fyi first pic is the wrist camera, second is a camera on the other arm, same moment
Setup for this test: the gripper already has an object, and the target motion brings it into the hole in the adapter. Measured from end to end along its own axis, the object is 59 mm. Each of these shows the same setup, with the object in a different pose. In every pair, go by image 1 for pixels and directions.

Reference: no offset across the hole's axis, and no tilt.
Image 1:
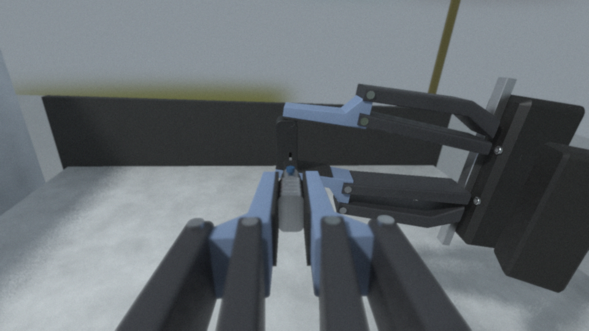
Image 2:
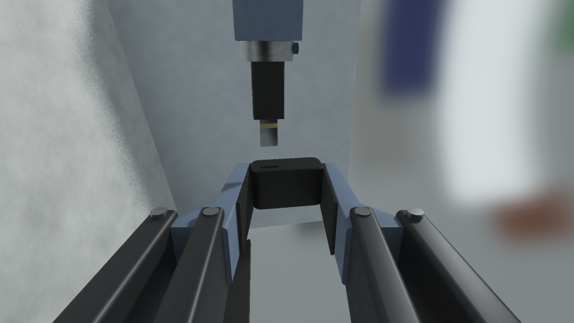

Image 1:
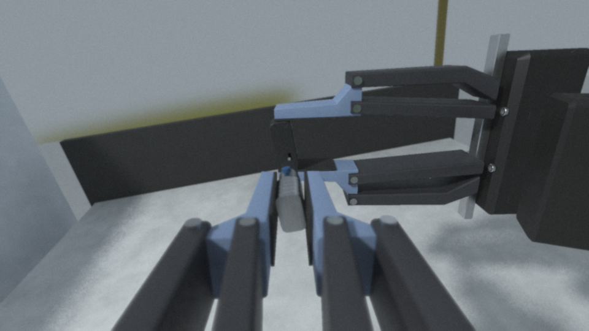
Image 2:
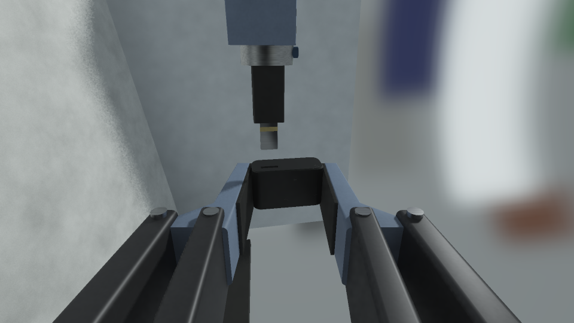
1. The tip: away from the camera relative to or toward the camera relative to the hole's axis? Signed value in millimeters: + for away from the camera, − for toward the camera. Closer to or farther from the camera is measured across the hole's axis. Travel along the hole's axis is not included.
0
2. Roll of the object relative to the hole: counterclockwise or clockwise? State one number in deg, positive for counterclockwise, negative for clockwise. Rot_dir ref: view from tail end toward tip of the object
0.0
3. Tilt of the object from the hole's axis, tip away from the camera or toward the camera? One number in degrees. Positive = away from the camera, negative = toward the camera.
0.0
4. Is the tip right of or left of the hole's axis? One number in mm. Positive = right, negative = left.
0
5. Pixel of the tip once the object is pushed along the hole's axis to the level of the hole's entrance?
(290, 158)

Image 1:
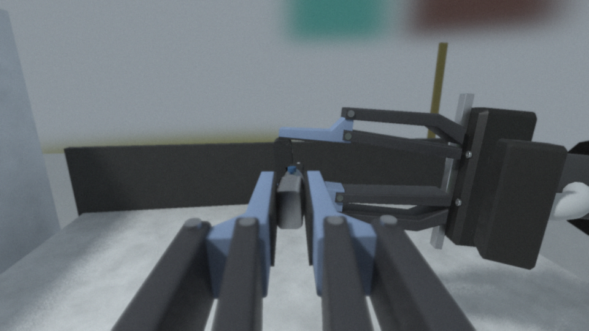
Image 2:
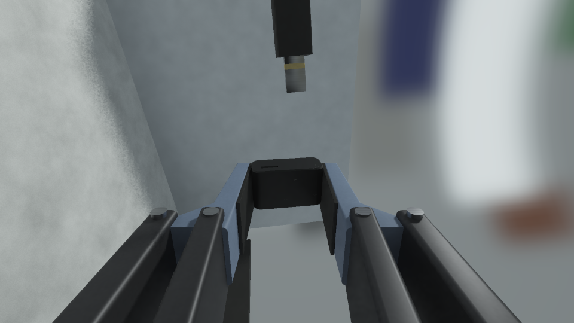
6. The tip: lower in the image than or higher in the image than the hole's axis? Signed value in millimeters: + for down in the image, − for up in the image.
-10
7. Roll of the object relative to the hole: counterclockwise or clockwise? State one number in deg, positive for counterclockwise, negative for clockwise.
-0.5
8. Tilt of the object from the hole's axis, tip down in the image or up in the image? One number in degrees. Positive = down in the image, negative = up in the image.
-4.4
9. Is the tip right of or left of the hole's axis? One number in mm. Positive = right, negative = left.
7
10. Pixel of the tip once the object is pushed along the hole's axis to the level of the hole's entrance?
(297, 158)

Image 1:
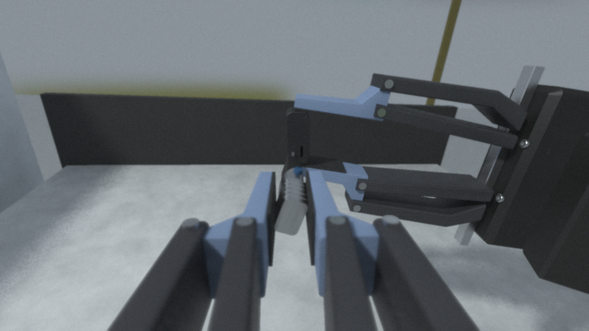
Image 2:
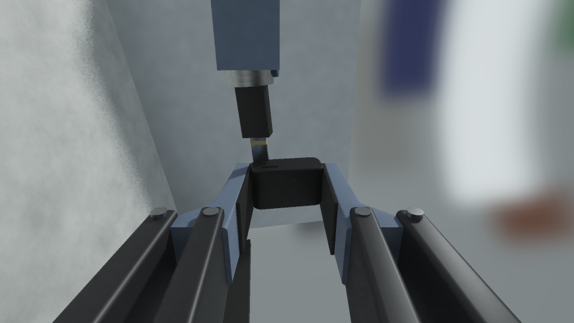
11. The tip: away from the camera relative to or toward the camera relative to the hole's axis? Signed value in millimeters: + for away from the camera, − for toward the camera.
3
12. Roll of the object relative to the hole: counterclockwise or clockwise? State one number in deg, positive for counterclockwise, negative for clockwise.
-19.1
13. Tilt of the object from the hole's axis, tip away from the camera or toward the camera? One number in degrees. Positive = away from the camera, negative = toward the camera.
-5.1
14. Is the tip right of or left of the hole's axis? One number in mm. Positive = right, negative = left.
-6
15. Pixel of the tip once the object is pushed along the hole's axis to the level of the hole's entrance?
(291, 157)
